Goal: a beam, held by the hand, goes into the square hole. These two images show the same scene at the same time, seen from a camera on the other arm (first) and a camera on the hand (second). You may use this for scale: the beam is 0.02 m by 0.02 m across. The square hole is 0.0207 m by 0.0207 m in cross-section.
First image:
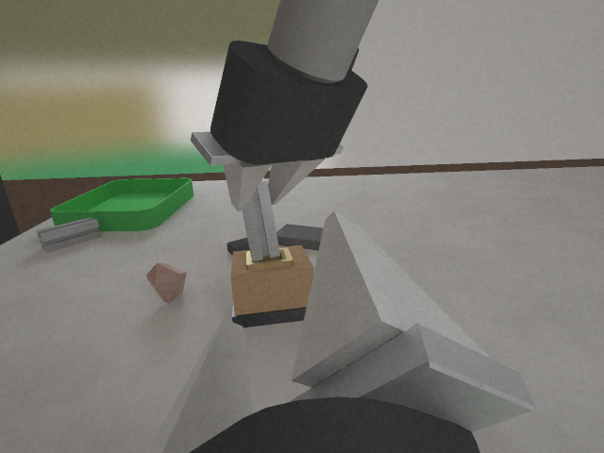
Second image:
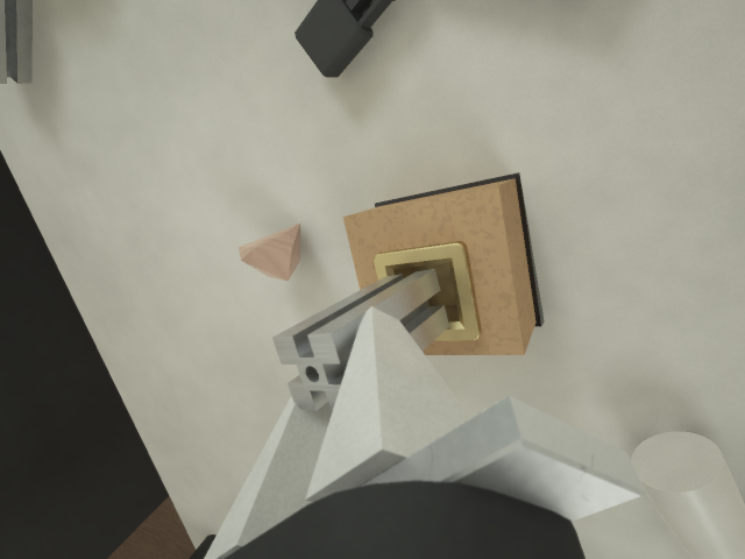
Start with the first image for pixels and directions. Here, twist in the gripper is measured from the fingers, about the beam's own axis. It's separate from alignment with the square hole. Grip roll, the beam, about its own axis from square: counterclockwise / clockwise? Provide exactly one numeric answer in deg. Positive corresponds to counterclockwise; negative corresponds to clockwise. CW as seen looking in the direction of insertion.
-31
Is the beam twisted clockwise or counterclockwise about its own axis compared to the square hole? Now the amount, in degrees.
Counterclockwise, 4°
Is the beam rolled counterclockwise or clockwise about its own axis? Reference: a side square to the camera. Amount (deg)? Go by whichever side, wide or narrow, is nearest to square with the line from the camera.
Counterclockwise, 4°
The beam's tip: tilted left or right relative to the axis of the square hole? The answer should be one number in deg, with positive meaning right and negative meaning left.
6
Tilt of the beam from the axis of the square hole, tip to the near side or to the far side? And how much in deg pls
0°
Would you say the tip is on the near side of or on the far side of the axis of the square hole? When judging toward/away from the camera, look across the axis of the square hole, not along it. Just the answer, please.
Near side
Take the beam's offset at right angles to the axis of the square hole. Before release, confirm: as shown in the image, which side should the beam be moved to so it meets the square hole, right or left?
Right
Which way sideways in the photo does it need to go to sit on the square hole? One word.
right
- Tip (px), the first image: [265, 254]
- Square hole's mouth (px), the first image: [268, 255]
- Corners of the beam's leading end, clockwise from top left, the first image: [250, 253], [276, 248], [280, 255], [252, 261]
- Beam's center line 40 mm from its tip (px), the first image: [255, 201]
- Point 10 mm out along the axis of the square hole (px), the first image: [267, 242]
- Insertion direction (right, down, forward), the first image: [0.05, 0.97, 0.23]
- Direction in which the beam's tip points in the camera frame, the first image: [0.15, 0.96, 0.24]
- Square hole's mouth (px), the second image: [423, 296]
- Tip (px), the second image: [416, 300]
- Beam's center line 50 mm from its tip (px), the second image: [323, 366]
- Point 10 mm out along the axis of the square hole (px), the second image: [412, 306]
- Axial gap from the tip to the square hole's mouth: 0.001 m
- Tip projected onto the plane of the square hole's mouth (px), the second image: [417, 299]
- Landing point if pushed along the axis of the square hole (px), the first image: [265, 256]
